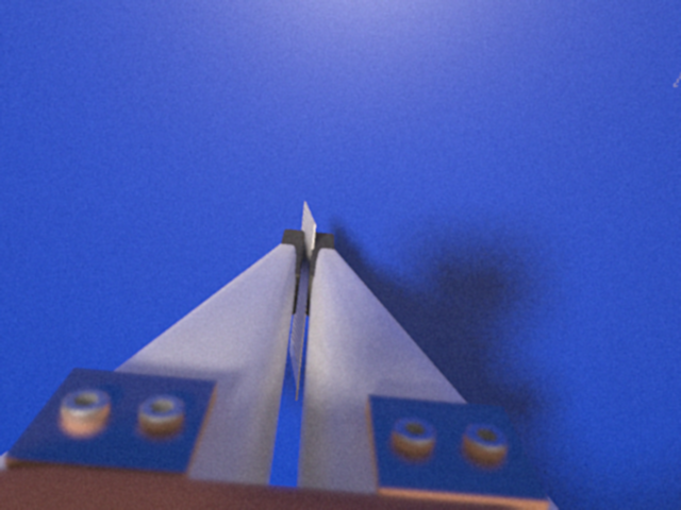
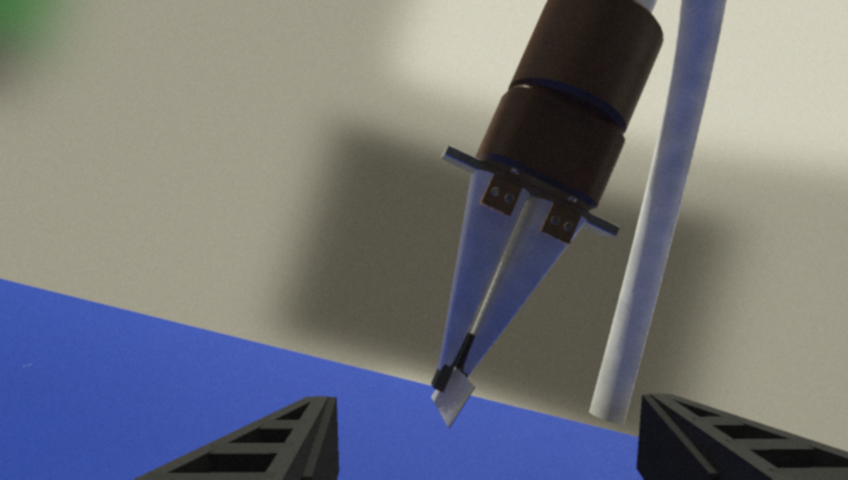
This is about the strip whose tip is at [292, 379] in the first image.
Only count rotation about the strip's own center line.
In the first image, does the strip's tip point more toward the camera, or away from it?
Away
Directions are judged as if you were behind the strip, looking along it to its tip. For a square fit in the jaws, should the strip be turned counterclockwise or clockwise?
Clockwise
